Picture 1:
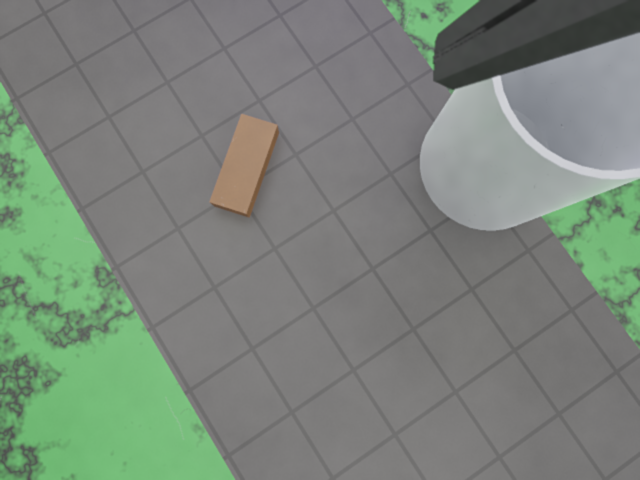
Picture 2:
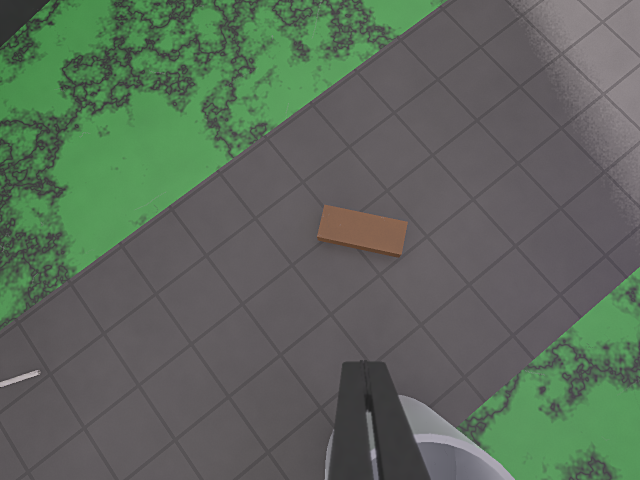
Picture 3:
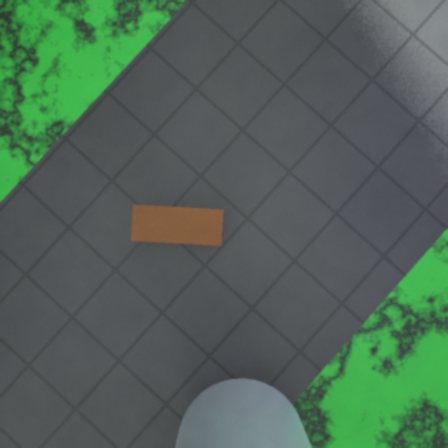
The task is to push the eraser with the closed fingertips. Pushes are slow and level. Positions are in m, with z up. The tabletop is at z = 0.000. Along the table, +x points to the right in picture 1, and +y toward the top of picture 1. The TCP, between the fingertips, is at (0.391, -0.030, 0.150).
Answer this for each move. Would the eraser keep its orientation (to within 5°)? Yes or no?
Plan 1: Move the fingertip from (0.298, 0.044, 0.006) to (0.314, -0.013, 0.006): No
